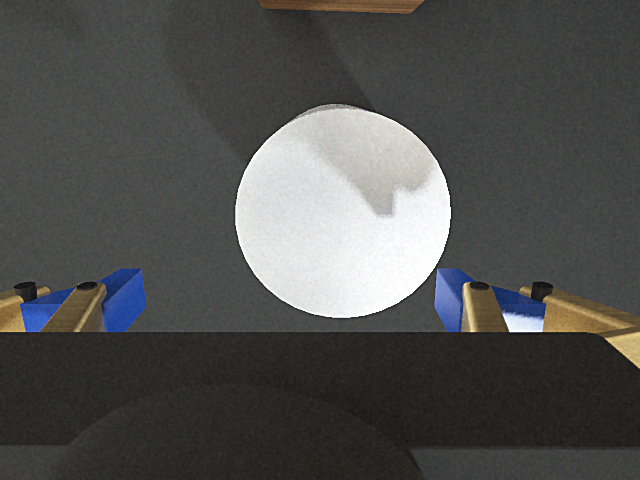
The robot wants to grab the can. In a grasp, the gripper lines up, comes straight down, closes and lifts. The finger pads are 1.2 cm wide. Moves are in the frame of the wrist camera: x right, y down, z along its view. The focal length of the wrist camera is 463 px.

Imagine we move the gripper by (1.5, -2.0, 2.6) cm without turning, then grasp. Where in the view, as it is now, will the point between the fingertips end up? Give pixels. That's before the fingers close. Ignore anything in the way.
(336, 223)

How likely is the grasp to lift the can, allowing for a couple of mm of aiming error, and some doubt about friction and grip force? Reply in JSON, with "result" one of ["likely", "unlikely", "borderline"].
{"result": "borderline"}

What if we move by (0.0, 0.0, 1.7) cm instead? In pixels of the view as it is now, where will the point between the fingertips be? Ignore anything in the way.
(292, 282)

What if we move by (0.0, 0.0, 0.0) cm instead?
(289, 287)

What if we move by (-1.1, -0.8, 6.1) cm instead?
(273, 254)

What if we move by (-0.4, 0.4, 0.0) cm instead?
(274, 303)
